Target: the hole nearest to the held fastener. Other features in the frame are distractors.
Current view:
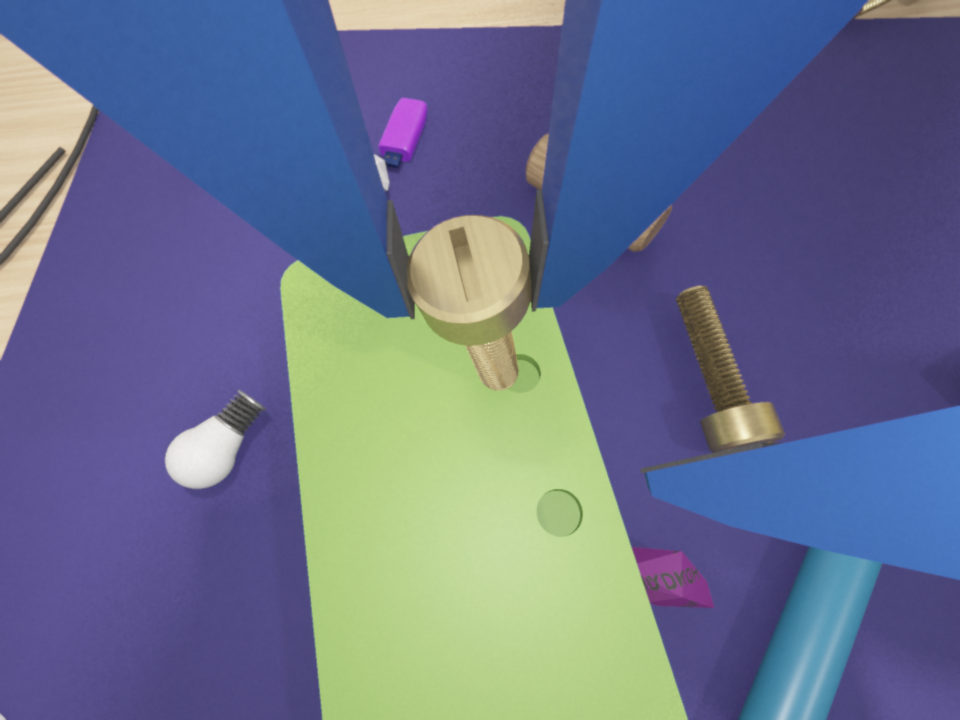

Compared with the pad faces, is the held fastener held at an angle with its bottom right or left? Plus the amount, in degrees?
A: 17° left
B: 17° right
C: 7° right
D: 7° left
C
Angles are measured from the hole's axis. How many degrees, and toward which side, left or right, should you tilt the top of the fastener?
7 degrees, right
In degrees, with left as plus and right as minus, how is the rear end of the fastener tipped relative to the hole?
+7°
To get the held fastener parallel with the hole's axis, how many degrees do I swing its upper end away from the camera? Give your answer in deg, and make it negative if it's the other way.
1
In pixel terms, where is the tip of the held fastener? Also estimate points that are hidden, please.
(499, 372)
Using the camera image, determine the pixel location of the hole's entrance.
(519, 373)
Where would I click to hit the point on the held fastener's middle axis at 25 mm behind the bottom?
(488, 337)
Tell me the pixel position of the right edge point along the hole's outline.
(540, 374)
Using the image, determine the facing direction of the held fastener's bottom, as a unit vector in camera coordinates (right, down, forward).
[0.15, 0.34, 0.93]
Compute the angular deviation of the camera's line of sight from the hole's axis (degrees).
21°
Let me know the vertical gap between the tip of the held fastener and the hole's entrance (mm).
1 mm
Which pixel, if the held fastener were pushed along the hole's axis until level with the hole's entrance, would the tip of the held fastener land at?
(499, 373)
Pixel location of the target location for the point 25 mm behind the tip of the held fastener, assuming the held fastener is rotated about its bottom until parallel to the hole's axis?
(500, 336)
